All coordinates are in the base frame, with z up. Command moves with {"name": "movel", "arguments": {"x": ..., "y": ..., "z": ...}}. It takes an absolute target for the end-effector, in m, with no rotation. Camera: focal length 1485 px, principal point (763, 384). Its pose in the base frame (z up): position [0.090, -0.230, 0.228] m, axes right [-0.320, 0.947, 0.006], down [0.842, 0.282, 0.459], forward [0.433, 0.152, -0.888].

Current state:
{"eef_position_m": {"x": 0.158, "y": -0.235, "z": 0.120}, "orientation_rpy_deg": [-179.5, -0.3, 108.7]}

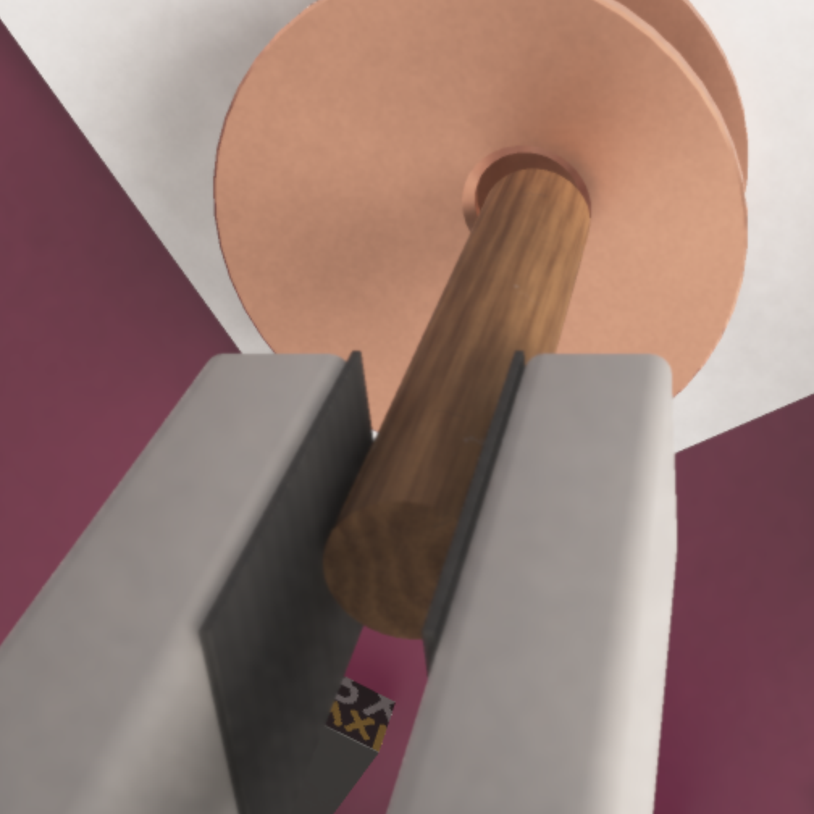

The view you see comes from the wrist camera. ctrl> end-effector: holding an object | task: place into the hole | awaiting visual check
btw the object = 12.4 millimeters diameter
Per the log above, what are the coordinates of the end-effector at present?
{"x": 0.158, "y": -0.235, "z": 0.120}

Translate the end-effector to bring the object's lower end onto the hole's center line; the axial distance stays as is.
{"name": "movel", "arguments": {"x": 0.159, "y": -0.237, "z": 0.120}}

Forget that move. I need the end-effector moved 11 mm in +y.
{"name": "movel", "arguments": {"x": 0.158, "y": -0.224, "z": 0.120}}
